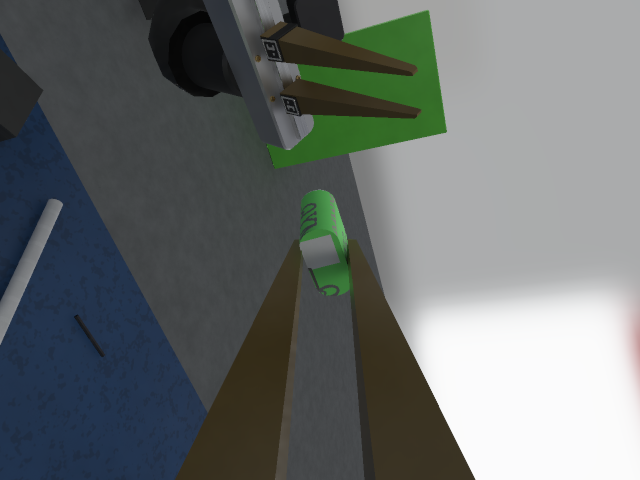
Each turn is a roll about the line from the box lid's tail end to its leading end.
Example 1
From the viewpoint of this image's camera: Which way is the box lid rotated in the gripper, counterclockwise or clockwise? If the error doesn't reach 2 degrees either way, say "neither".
Counterclockwise
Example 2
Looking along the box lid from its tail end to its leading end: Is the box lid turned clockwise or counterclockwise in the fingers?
Counterclockwise
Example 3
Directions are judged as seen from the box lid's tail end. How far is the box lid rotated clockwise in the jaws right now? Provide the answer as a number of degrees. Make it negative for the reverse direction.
-17
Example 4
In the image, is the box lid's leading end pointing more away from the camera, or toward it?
Away
